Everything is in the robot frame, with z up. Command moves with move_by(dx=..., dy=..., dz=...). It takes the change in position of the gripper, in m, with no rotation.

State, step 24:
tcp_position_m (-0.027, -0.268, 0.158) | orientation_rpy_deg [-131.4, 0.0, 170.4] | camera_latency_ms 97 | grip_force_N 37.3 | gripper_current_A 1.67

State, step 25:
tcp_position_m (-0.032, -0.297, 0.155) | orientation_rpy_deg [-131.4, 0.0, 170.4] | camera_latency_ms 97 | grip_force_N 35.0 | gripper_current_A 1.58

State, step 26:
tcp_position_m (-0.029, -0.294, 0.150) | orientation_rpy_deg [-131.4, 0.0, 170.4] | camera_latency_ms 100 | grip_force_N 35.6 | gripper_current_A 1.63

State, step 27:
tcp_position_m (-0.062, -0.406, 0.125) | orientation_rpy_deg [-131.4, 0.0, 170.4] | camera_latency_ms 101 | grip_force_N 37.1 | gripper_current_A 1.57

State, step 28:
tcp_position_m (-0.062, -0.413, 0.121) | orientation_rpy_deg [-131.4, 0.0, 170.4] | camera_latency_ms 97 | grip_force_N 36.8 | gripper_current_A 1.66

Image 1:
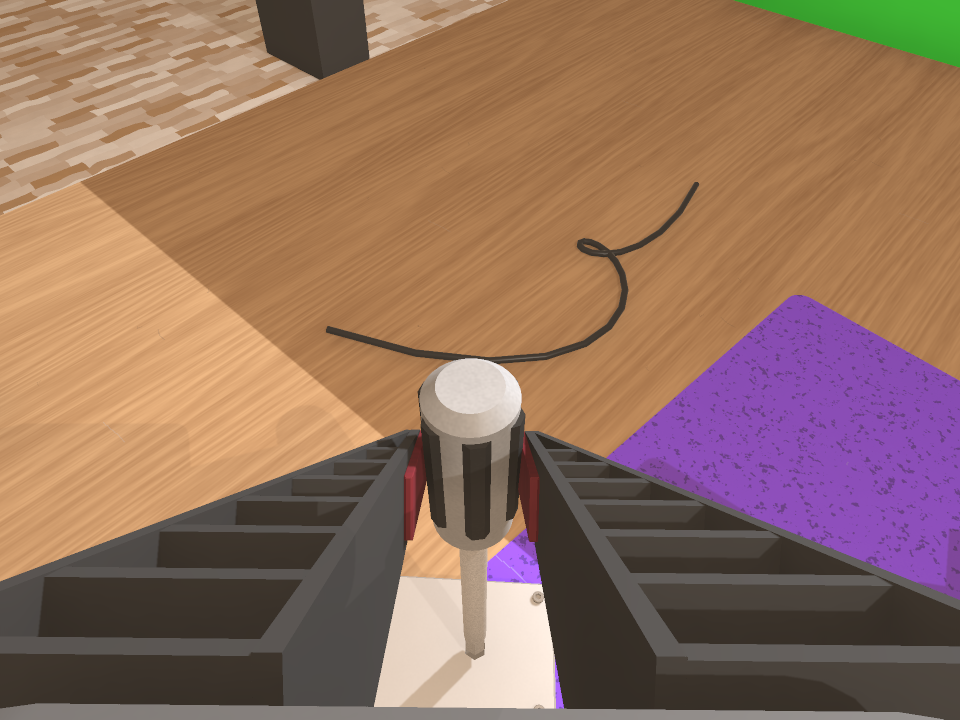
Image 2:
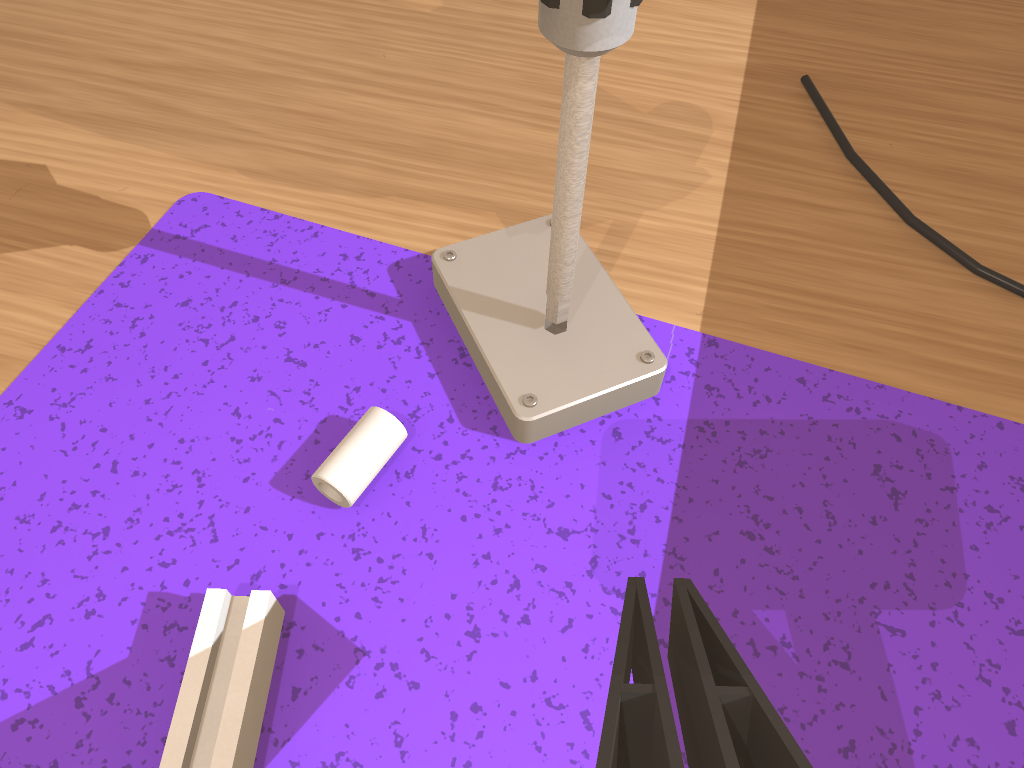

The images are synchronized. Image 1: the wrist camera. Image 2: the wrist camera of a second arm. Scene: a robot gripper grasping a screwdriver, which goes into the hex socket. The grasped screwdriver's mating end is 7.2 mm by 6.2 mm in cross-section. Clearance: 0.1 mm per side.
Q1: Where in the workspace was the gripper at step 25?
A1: (-0.032, -0.297, 0.155)
